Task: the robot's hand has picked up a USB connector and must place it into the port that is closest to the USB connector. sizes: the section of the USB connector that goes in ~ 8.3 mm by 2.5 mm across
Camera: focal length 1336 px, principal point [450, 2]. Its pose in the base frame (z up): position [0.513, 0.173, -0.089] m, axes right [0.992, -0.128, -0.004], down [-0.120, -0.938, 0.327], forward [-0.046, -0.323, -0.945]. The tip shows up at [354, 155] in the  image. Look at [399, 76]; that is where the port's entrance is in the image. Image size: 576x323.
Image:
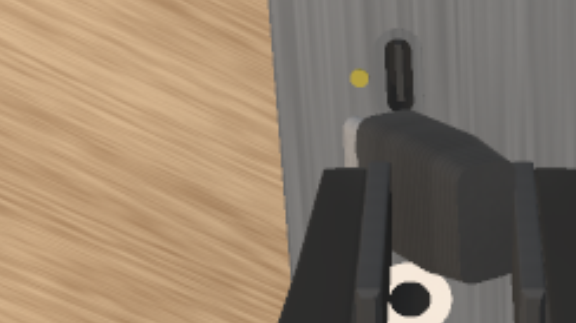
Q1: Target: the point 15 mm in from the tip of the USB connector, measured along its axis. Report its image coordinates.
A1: [430, 193]
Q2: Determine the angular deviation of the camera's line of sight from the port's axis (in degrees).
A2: 22
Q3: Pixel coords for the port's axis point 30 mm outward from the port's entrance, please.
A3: [385, 207]
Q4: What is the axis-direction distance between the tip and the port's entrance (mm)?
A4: 10
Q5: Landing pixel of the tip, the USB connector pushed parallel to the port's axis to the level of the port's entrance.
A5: [361, 114]
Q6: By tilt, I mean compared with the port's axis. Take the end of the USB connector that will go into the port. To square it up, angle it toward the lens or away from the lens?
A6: Toward the lens
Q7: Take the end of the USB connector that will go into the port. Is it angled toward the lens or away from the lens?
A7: Away from the lens
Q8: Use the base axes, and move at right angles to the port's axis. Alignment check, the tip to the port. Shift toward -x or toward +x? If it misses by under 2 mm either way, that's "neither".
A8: +x
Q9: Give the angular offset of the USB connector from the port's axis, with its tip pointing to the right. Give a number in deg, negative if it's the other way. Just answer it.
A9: -30
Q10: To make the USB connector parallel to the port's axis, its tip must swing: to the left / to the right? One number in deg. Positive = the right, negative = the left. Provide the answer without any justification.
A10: 30
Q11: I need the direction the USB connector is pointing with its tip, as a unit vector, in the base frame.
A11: [-0.54, -0.08, -0.84]
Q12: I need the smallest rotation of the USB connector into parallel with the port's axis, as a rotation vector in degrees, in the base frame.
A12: [5, -33, 0]
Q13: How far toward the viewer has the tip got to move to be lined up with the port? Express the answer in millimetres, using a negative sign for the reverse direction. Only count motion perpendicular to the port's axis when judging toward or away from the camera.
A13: 5
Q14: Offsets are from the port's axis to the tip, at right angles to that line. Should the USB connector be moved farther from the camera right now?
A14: No
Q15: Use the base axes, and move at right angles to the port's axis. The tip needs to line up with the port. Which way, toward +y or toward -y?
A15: +y
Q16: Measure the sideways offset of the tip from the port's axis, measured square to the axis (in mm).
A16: 6
